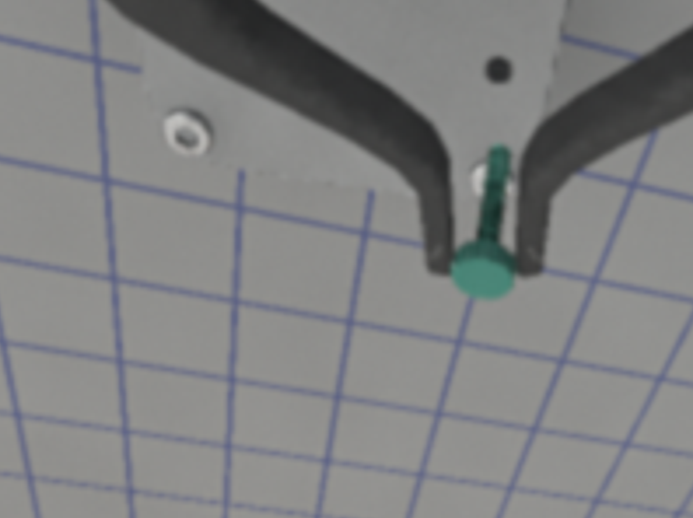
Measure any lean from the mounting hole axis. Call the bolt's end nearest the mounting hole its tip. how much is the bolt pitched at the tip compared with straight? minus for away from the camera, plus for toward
+11°
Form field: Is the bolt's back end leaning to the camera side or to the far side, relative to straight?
The back end leans 11° to the far side.
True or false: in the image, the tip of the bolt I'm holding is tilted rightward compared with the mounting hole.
True
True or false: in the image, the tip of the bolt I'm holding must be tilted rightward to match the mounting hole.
False
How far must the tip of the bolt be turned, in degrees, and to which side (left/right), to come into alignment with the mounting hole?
6 degrees, left
